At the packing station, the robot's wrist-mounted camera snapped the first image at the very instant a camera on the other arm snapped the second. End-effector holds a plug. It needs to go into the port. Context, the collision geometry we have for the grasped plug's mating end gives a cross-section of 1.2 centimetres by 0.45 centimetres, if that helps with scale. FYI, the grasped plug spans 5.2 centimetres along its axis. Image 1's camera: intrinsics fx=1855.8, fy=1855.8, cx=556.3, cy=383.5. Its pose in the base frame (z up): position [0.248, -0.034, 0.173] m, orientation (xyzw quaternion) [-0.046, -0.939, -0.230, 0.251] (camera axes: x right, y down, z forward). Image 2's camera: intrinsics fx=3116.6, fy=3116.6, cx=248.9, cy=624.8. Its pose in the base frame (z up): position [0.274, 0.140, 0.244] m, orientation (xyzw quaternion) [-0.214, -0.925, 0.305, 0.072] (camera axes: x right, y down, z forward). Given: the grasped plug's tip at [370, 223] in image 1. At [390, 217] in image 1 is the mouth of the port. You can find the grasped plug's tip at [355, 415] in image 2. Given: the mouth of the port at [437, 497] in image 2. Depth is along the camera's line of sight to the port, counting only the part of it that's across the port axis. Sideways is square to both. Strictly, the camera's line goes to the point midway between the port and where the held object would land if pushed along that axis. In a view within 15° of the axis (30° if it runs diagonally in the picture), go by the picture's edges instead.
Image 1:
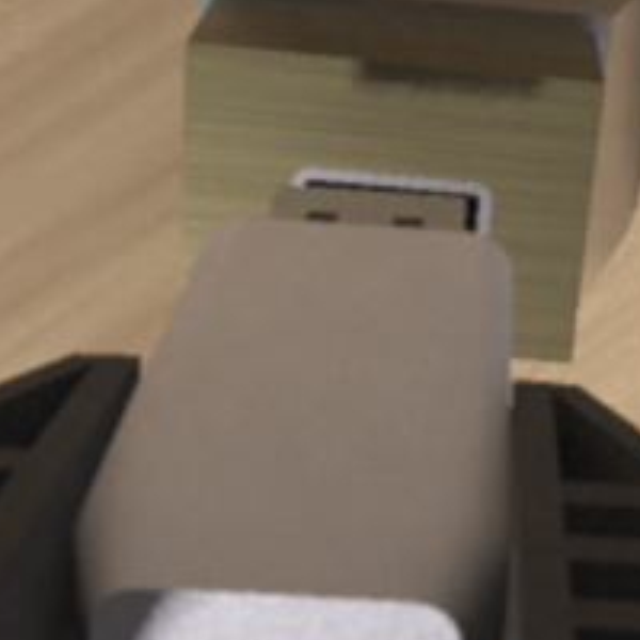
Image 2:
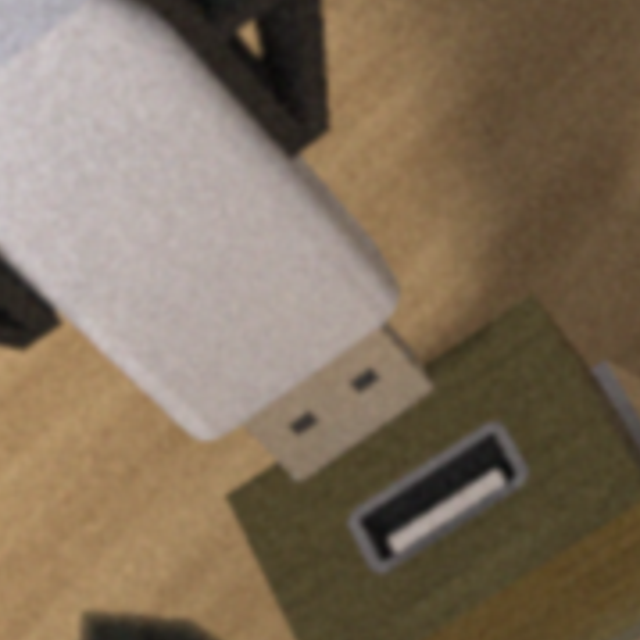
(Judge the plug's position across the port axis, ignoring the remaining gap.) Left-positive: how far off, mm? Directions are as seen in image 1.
1.3 mm

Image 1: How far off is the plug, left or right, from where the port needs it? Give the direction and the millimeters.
1.3 mm left

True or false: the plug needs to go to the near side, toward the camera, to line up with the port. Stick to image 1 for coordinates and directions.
False

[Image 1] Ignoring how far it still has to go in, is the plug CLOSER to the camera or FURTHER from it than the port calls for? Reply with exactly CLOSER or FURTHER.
CLOSER
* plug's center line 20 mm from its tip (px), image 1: [344, 346]
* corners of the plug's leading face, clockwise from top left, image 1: [277, 183], [466, 196], [462, 262], [276, 249]
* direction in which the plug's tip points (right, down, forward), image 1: [-0.02, -0.41, 0.91]
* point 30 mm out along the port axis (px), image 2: [263, 306]
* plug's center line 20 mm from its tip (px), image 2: [230, 283]
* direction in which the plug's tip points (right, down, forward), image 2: [0.45, 0.39, 0.81]
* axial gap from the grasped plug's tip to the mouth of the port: 10.0 mm
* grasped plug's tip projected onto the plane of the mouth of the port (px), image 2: [410, 474]
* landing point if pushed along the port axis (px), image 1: [379, 174]
